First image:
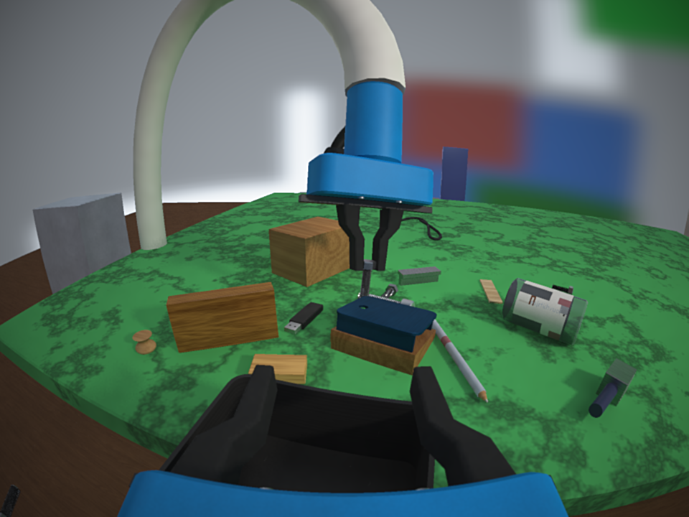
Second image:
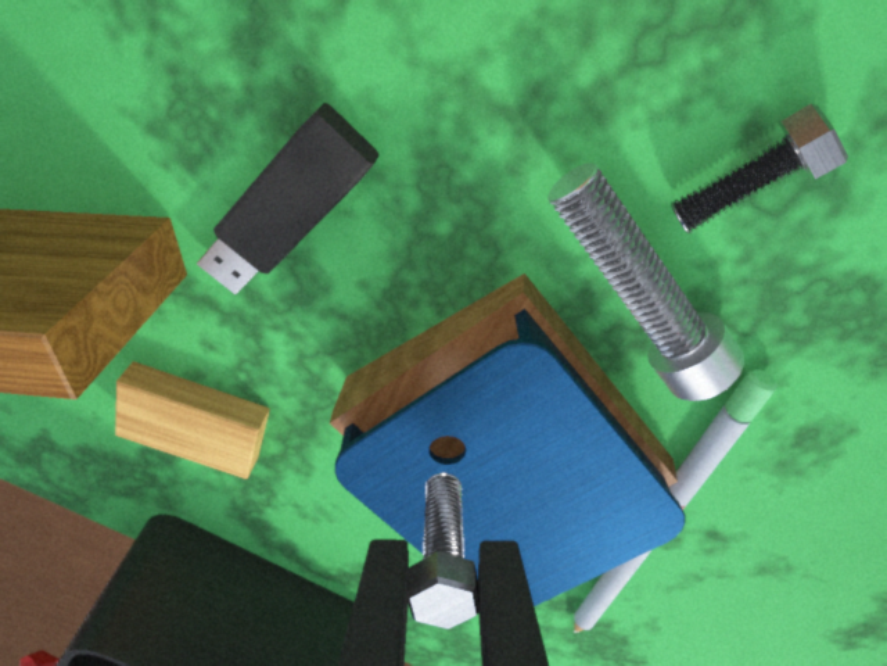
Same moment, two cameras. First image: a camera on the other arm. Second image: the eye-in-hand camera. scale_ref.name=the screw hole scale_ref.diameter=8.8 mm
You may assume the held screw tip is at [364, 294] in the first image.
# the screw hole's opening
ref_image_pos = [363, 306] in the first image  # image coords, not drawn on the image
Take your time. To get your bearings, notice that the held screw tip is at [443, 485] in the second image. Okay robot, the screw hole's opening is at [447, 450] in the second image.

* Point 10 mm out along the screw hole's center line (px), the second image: [447, 480]
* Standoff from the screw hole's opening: 11.1 mm
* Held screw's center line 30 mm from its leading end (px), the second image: [443, 606]
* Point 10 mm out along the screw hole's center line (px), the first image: [364, 296]

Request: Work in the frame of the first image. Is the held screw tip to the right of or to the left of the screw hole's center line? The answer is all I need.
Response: Left

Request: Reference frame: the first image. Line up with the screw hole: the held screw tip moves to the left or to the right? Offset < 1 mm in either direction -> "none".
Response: none
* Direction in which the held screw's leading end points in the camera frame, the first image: [-0.09, 0.97, 0.21]
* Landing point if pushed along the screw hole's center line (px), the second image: [443, 451]

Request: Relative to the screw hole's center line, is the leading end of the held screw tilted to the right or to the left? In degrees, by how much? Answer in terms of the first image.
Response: 0 degrees
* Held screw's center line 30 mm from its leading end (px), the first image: [368, 260]
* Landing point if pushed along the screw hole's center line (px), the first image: [362, 307]

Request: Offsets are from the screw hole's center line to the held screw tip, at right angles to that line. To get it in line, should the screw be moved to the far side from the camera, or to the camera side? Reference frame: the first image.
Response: To the far side from the camera, 0.7 mm.

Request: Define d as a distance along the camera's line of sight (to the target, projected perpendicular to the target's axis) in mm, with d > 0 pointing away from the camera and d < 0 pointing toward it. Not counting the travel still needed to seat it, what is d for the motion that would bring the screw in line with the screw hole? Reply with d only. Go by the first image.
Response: 0.7

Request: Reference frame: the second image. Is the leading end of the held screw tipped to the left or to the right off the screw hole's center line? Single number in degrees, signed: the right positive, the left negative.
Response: 0
